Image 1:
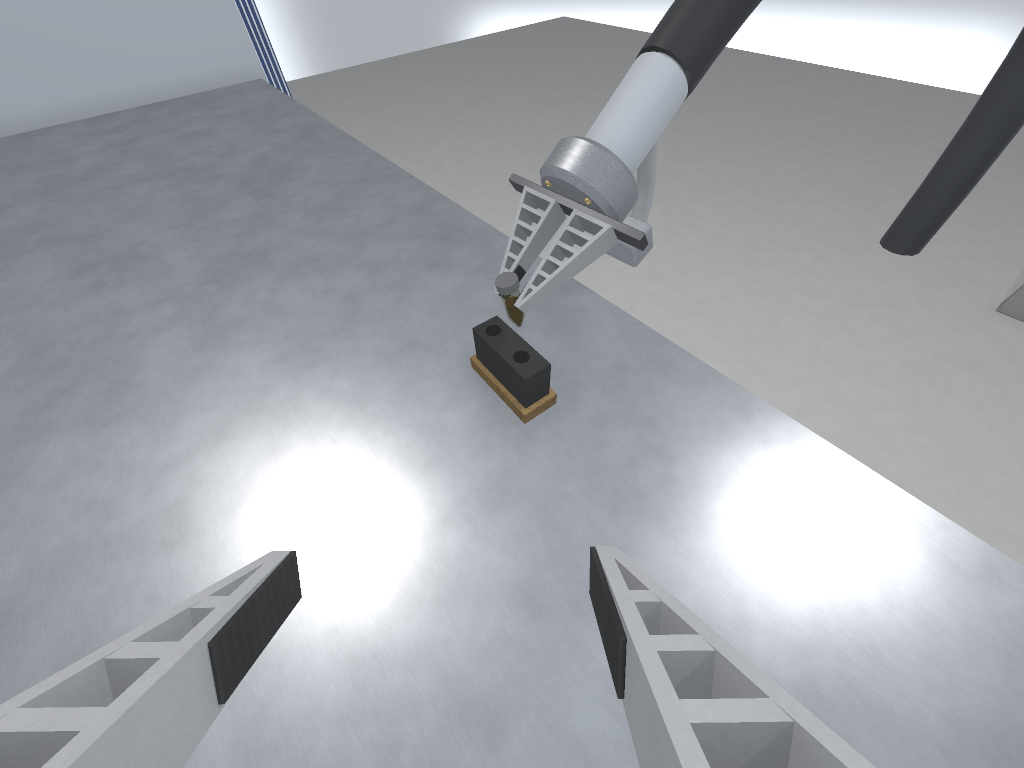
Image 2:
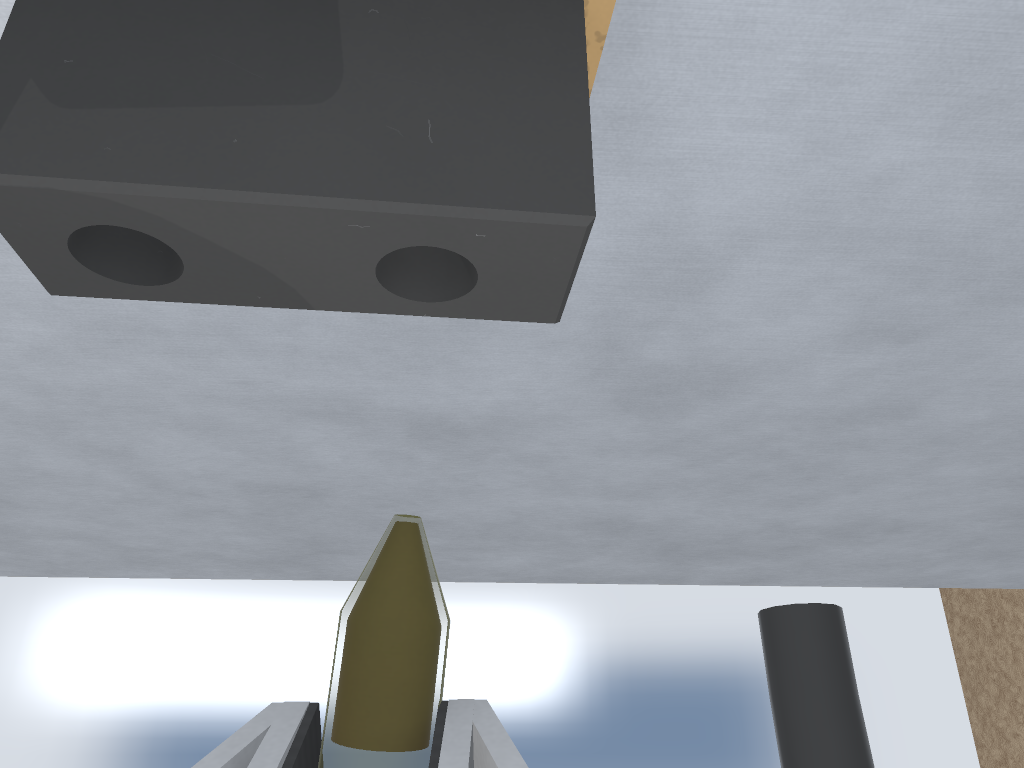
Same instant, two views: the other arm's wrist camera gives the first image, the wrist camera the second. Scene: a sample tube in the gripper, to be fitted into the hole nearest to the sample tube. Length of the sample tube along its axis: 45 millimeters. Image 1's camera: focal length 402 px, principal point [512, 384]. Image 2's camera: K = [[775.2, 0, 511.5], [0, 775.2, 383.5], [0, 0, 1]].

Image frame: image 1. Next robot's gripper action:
Swing the sample tube's back end 10.3 degrees right and 2.9 degrees away from the camera, pivoting on its tip. Move the sample tube 0.07 cm right. Then guide it straight in.
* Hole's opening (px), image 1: [521, 356]
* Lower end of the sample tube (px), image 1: [519, 326]
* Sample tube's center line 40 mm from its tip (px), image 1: [507, 285]
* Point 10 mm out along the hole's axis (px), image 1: [521, 348]
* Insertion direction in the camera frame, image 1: [0.03, 0.62, 0.78]
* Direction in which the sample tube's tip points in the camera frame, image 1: [0.21, 0.57, 0.79]
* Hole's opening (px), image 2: [426, 275]
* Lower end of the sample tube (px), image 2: [407, 516]
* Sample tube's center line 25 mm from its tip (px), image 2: [380, 739]
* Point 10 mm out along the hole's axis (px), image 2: [423, 338]
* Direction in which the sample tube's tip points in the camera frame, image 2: [0.09, -0.96, 0.27]
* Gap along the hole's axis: 3.42 cm
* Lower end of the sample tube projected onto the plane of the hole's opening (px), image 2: [421, 277]
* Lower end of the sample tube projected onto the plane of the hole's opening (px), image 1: [520, 356]
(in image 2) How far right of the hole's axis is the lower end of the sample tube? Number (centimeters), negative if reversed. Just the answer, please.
-0.07
